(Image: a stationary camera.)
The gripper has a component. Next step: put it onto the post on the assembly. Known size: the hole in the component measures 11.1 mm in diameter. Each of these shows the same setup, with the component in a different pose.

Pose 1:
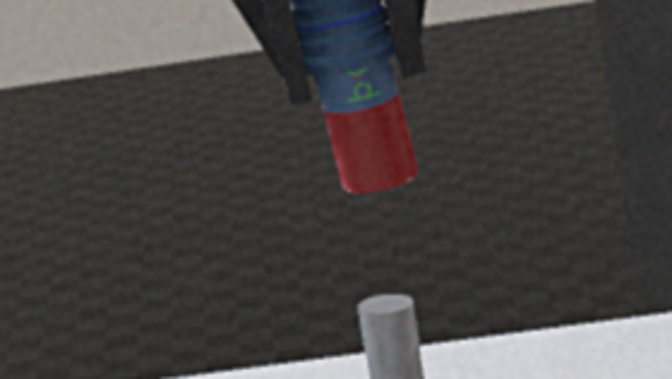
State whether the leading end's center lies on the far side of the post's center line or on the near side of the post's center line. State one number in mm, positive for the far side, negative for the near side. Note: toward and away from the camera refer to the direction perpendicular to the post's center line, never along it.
+3.5
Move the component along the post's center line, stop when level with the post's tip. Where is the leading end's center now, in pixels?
(399, 296)

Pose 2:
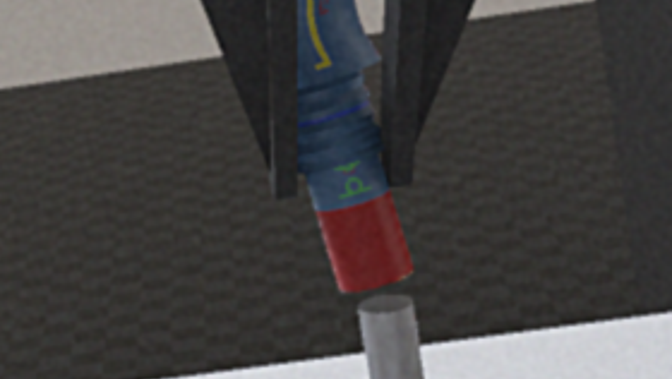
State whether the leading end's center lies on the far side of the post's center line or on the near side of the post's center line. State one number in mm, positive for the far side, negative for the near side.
+2.3
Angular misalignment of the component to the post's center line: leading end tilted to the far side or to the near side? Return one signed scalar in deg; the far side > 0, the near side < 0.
-7.4
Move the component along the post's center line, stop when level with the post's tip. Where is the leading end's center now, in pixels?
(380, 300)

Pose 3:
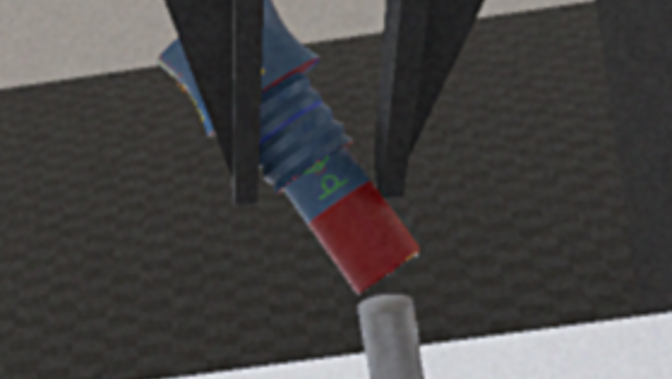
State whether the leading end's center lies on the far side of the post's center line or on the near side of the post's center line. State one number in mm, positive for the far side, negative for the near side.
-2.2
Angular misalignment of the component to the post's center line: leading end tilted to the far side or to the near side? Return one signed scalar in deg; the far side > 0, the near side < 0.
-19.6
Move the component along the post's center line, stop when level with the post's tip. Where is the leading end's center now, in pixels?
(395, 306)

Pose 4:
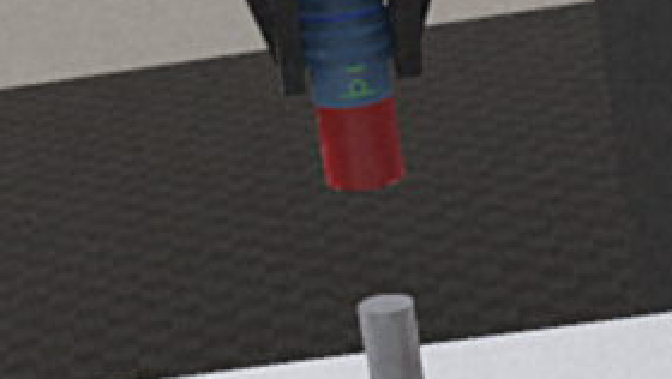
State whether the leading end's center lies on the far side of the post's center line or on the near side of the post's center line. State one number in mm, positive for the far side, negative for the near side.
0.0
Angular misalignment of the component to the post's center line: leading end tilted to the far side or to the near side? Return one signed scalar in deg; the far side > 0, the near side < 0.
0.0
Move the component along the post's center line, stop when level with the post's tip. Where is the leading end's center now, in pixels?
(385, 303)

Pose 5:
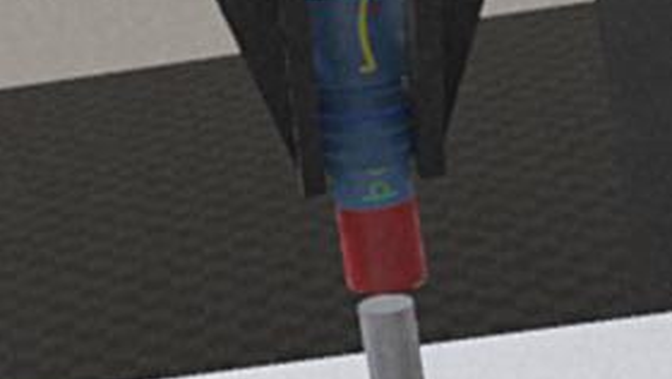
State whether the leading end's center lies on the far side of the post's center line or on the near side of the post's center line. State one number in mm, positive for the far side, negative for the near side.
-10.1
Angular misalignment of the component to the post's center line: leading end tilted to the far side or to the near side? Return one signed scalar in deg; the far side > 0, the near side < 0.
0.0
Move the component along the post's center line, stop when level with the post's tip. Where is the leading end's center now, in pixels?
(393, 320)

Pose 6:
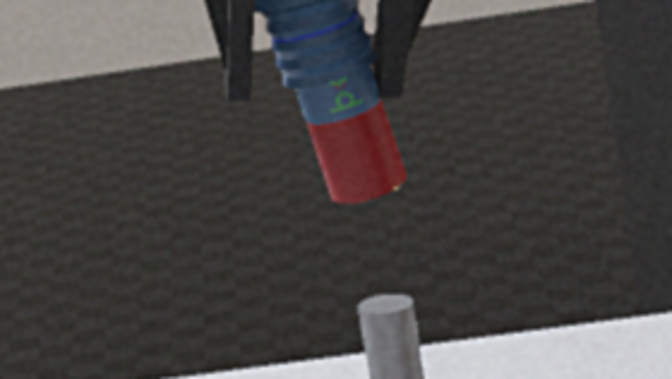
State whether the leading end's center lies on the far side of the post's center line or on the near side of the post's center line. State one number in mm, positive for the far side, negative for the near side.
-2.9
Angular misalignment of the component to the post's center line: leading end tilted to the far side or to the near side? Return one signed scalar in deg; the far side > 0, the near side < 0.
+1.3
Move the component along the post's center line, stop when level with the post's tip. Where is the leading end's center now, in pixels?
(388, 308)

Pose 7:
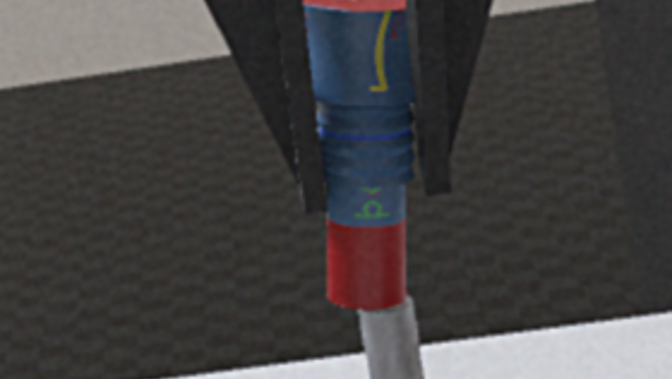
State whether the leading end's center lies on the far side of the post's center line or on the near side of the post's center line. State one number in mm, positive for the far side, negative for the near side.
-4.2
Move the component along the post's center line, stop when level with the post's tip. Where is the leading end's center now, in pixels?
(369, 313)
